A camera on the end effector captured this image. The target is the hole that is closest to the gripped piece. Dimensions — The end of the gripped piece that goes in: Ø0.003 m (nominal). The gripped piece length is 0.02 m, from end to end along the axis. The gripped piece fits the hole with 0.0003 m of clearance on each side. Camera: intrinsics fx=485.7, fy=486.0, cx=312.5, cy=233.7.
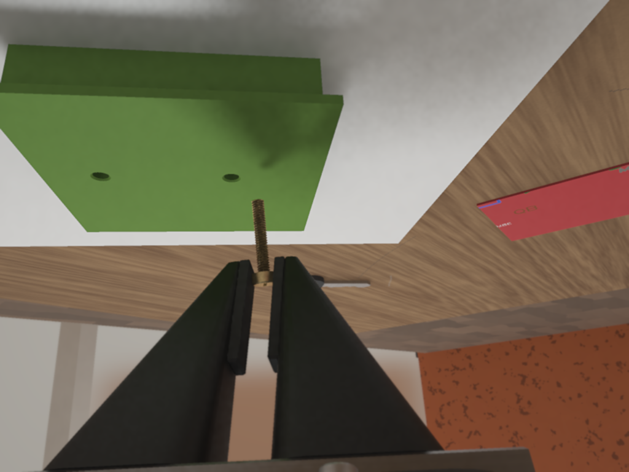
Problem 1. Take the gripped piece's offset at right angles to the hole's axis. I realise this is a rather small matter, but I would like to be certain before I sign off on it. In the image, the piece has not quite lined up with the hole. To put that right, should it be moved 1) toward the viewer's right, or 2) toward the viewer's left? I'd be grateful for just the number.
2
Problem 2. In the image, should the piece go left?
Yes
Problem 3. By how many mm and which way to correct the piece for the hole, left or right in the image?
6 mm left
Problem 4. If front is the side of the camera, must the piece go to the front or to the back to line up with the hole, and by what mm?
To the back, 2 mm.
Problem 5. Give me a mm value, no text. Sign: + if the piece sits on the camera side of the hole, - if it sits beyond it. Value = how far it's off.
2
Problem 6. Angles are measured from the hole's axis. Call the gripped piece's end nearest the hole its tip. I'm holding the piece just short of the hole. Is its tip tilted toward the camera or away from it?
Toward the camera.
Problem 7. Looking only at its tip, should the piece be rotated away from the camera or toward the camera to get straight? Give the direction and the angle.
Away from the camera, 6°
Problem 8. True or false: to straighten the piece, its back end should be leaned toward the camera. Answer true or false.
true
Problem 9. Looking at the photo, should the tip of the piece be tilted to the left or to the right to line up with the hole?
To the right.
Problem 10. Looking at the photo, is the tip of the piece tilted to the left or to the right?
To the left.
